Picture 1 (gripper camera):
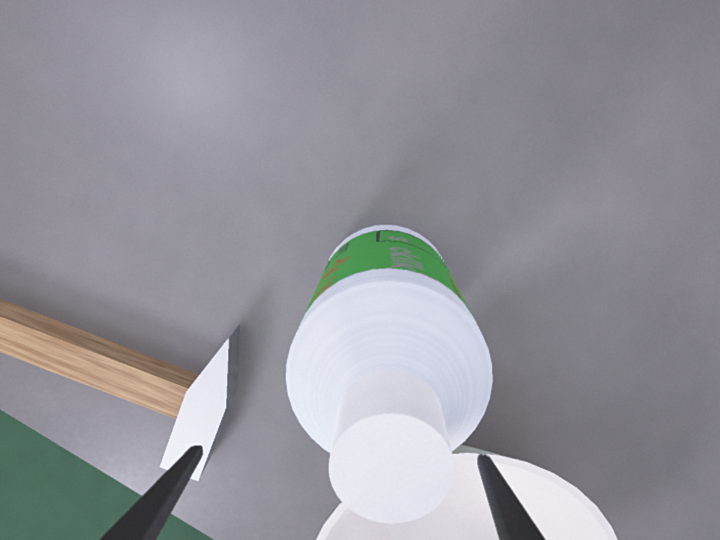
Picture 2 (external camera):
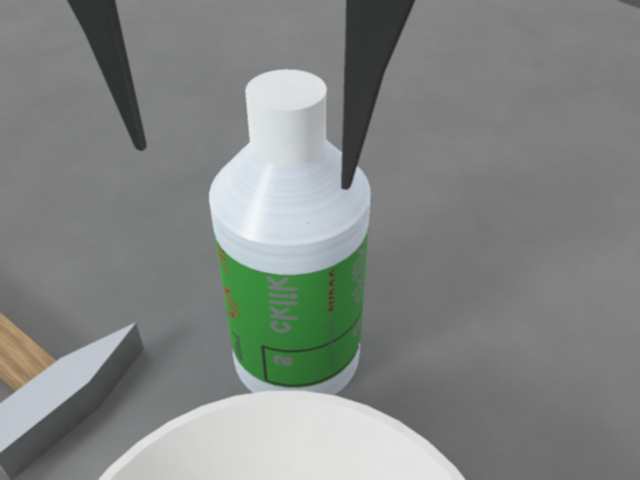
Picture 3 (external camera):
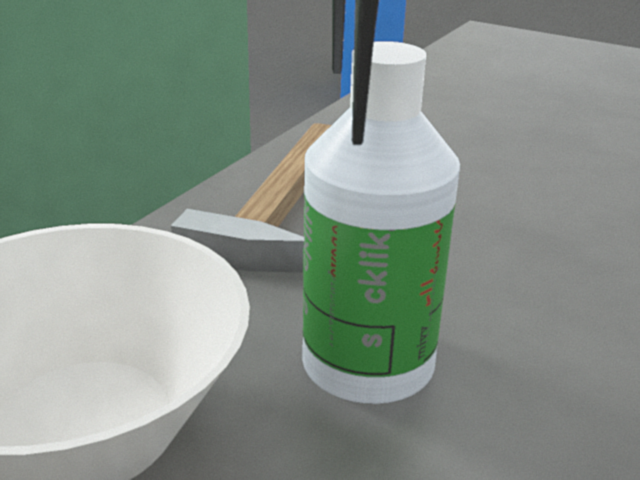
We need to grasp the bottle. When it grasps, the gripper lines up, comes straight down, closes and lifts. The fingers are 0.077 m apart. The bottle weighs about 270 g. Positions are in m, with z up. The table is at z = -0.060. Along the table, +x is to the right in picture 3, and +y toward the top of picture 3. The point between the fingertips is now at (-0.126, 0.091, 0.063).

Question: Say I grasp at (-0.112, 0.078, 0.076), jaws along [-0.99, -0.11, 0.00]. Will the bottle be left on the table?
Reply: No.
